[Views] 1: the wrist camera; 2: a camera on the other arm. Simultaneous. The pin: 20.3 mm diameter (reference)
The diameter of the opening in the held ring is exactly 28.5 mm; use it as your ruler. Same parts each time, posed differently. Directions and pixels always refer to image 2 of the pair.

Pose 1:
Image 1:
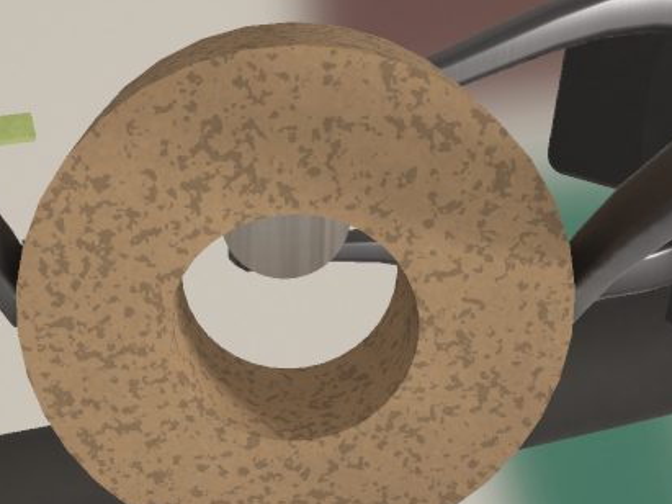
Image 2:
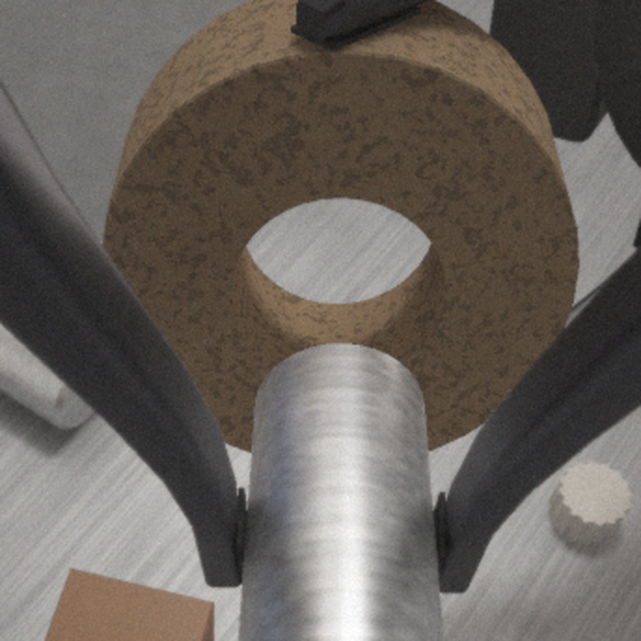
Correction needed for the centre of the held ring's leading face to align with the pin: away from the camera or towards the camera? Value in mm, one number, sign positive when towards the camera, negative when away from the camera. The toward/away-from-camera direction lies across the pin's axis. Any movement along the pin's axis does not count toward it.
0.0
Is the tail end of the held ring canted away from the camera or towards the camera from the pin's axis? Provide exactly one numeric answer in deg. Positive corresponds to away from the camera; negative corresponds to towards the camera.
0
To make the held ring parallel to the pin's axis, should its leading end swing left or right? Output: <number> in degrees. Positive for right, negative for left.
0
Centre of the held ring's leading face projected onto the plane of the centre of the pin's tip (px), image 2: (339, 413)

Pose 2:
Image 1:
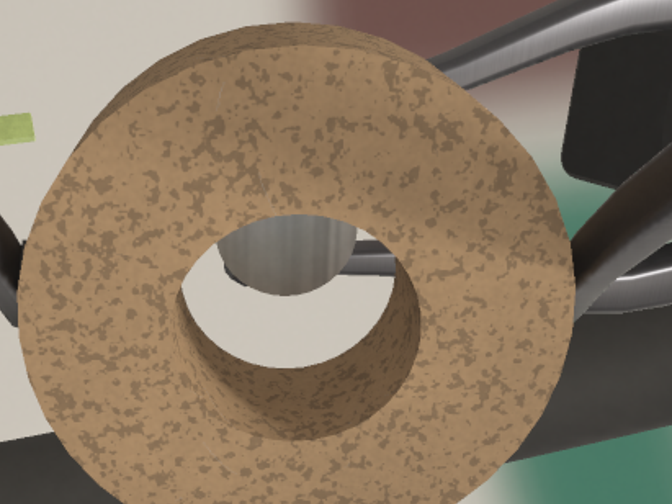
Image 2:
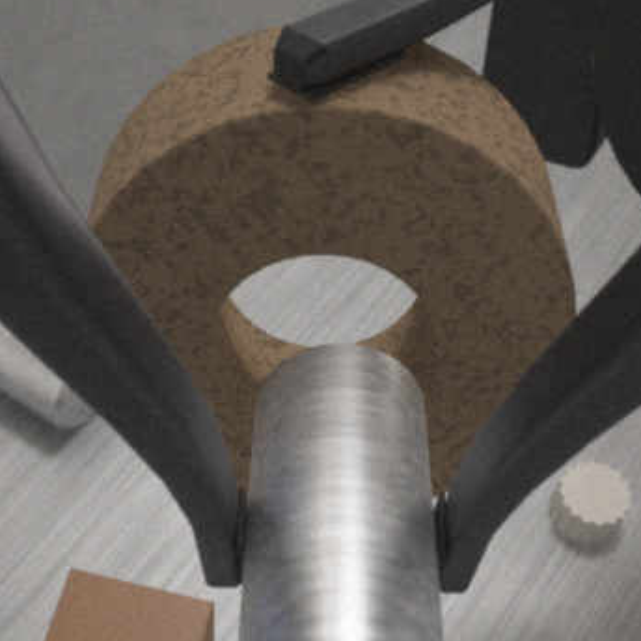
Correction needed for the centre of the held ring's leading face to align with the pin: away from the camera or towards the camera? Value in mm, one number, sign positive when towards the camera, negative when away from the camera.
-0.1
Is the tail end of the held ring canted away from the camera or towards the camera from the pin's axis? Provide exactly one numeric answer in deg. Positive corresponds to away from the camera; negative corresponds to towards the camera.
-1
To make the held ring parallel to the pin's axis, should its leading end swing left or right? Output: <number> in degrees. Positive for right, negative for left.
0
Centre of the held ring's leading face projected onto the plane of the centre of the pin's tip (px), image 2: (321, 412)

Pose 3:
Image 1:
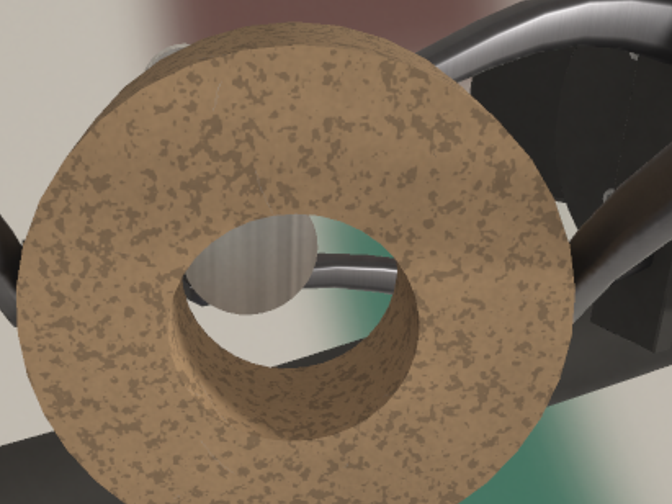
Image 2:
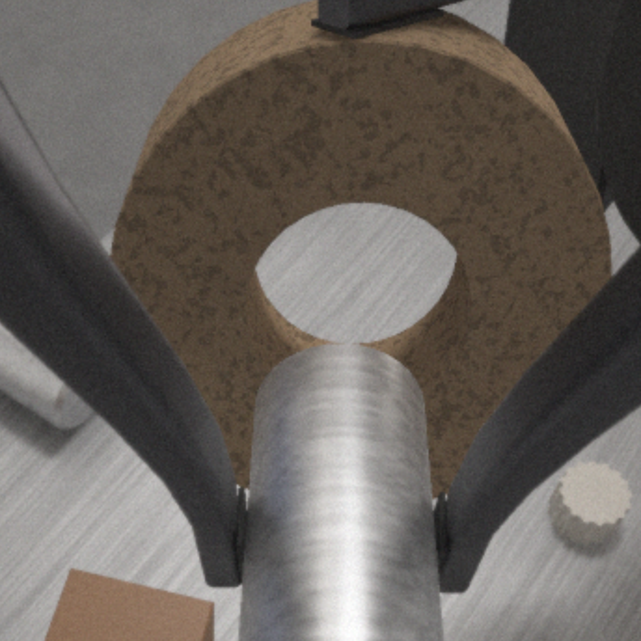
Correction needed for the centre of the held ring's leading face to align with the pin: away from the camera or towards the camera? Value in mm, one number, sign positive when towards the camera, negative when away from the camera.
-2.9
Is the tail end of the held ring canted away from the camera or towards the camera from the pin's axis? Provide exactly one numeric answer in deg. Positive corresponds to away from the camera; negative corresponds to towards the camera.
9
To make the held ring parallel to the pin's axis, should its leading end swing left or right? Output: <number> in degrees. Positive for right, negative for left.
-1
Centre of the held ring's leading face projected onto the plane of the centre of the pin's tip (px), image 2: (360, 393)

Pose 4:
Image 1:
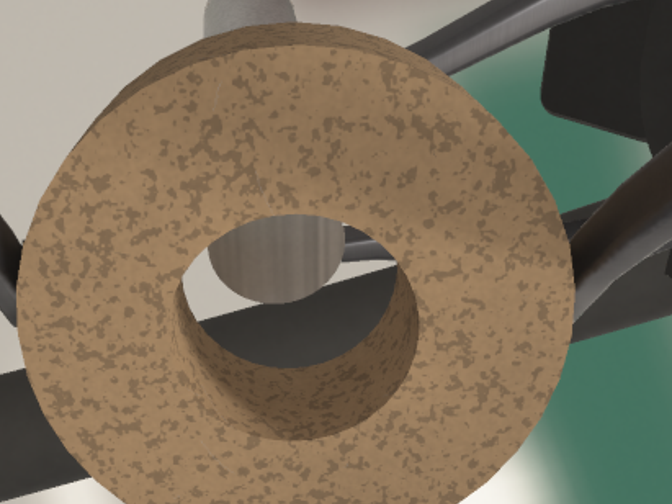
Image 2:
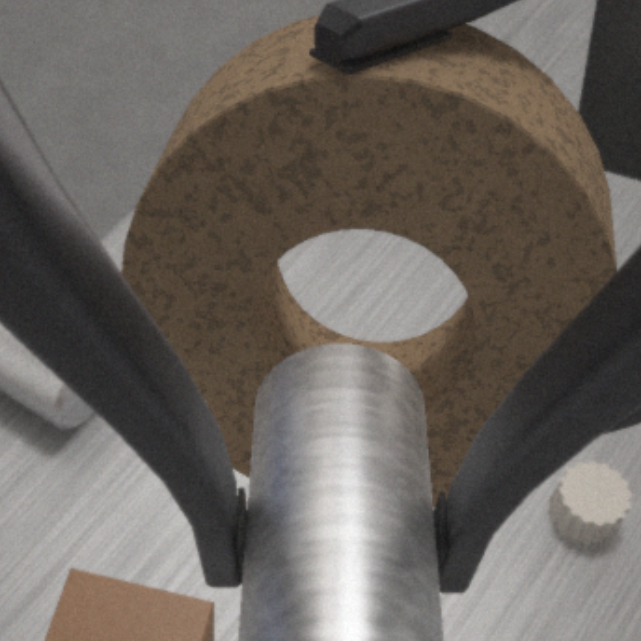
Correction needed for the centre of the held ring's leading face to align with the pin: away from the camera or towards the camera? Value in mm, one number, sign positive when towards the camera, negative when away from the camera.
-0.8
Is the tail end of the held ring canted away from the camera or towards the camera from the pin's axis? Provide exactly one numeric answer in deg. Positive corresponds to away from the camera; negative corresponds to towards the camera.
3
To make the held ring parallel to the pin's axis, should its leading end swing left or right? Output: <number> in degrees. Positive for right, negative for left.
7
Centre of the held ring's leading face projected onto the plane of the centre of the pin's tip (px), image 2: (364, 407)

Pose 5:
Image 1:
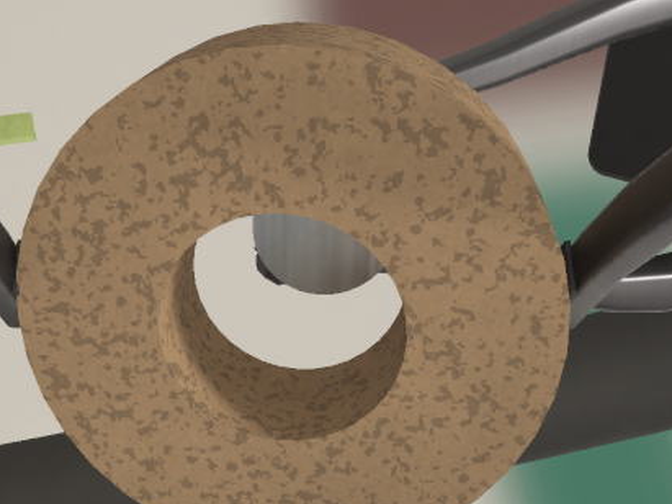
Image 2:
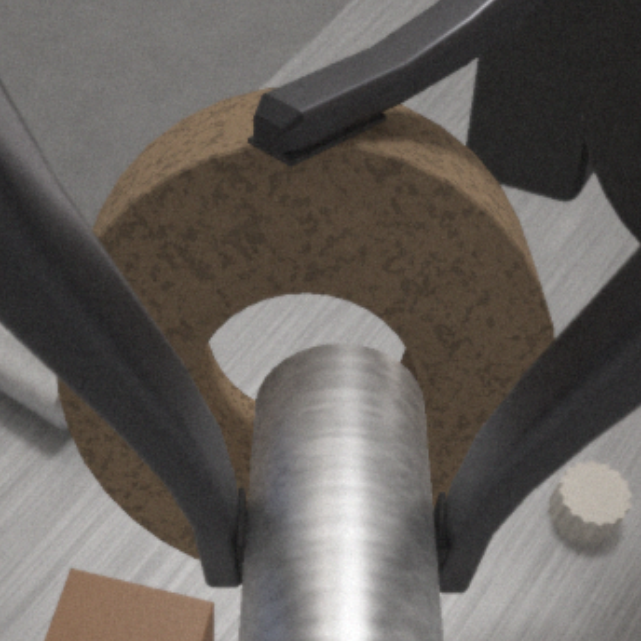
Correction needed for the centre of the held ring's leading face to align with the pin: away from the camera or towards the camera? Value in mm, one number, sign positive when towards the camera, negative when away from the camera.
3.8
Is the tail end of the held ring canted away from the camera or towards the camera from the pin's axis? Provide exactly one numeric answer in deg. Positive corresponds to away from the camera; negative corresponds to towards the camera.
9
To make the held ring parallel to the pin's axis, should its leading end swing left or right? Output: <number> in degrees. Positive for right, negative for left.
0
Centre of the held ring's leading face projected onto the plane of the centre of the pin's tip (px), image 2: (304, 436)

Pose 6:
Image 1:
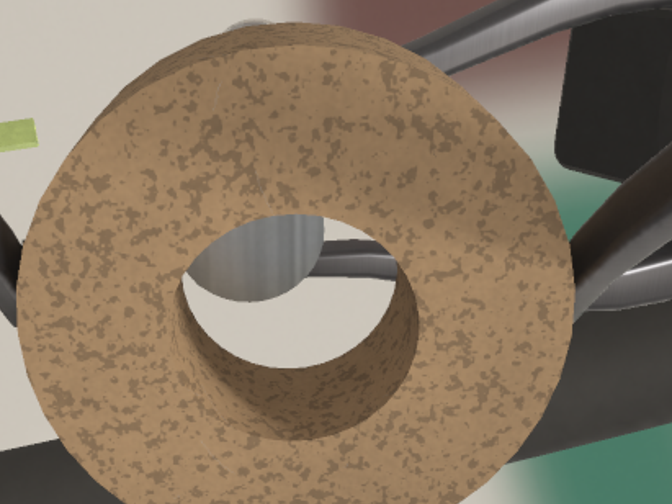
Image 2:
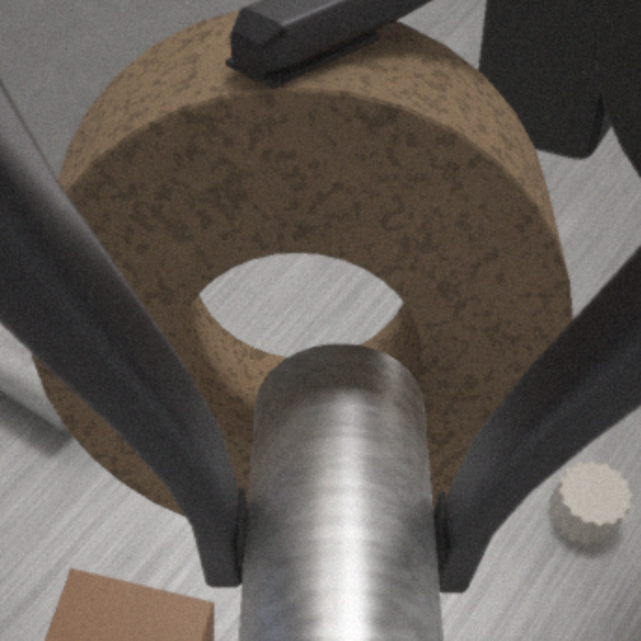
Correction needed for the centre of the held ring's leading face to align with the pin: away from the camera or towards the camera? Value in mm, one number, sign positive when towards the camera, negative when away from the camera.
-5.4
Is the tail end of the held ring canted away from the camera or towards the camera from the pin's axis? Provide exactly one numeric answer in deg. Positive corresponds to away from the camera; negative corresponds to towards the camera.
0
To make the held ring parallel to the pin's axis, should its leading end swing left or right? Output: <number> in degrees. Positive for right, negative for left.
0
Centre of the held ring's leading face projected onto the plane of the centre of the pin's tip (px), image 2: (298, 376)
